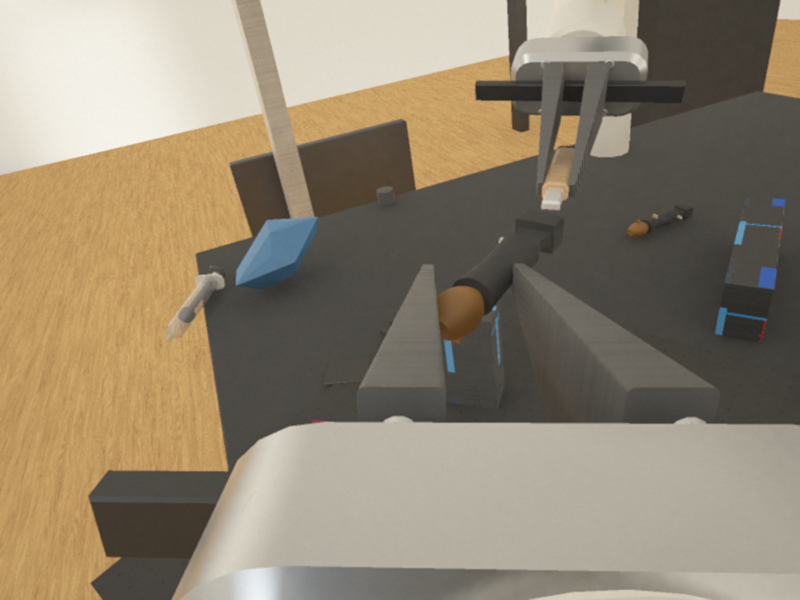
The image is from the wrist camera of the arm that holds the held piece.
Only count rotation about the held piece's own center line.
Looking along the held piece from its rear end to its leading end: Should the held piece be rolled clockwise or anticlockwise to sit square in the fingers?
Clockwise
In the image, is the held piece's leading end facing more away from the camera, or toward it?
Away
